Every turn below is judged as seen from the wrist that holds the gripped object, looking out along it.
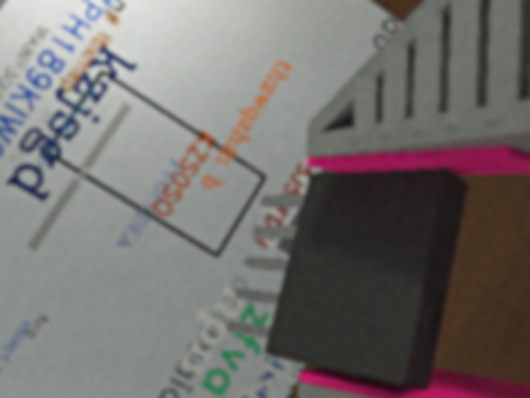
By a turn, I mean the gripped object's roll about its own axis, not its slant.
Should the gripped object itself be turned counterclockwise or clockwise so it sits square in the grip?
counterclockwise
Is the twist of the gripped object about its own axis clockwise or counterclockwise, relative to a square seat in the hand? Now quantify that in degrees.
clockwise, 18 deg
